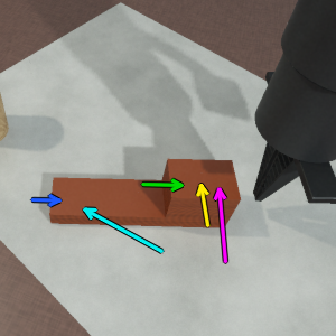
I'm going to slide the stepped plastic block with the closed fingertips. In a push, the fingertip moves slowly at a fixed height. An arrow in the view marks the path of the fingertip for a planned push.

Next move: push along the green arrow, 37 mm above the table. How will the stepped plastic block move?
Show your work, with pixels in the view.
The push goes from (143, 184) to (181, 185).
In the view, it goes mostly right.
The center of mass is at (162, 197). Projected to the push's height, it's at (165, 184).
The push's line passes through the center of mass.
Pushing right, through the center of mass, slides it with almost no turn.
Answer: It slides along with almost no turn.
